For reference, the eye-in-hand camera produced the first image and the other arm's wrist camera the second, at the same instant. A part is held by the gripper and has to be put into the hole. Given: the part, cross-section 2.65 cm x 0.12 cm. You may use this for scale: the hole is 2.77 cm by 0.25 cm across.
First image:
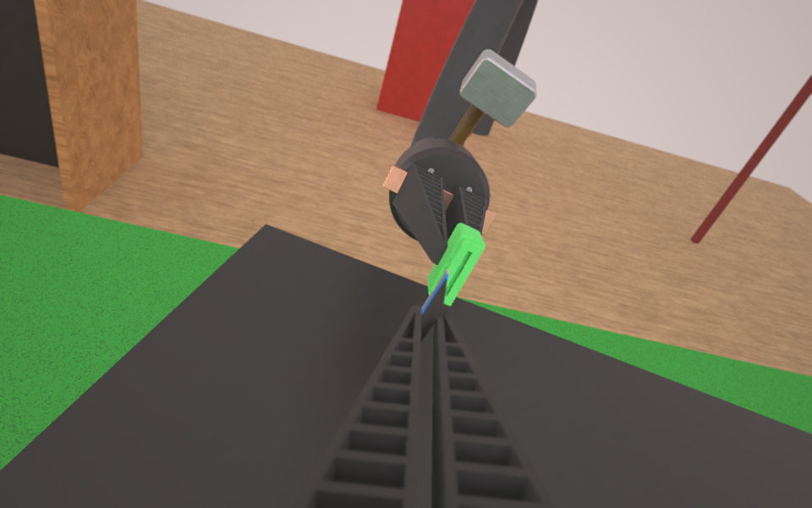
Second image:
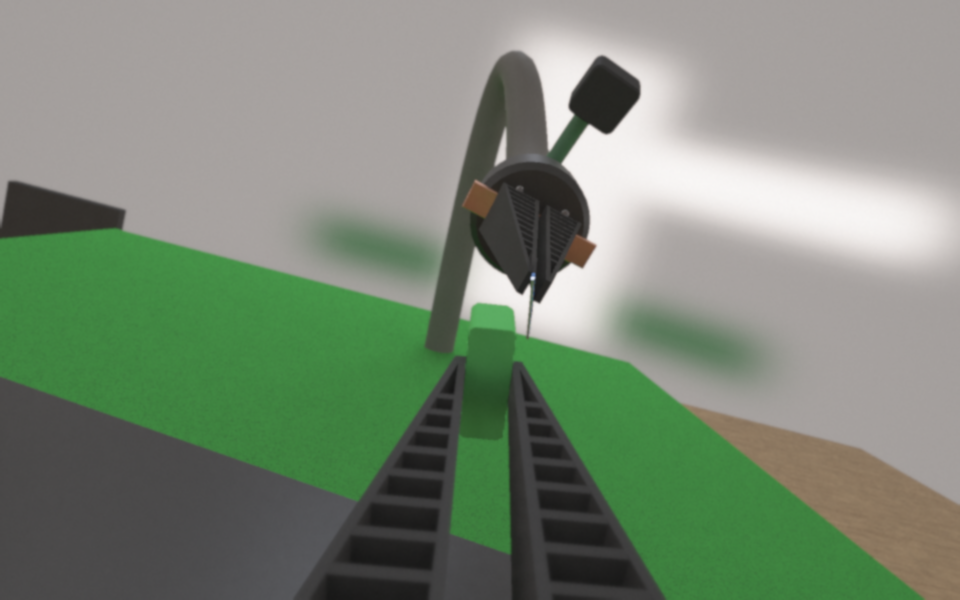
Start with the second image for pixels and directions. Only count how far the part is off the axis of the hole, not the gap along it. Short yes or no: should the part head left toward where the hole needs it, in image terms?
Yes
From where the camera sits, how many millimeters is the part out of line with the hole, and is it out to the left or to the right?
17.3 mm, to the right
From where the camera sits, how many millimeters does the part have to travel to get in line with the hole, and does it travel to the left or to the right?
17.3 mm, to the left
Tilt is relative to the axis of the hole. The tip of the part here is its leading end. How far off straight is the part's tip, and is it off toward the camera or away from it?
4°, toward the camera
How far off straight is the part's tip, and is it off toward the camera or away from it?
4°, toward the camera
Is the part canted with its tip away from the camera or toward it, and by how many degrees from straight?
Tip toward the camera, 4°
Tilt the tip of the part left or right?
Right
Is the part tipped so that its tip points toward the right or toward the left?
Its tip points toward the left.
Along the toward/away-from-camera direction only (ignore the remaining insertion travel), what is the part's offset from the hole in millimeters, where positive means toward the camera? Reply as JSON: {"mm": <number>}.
{"mm": -2.0}
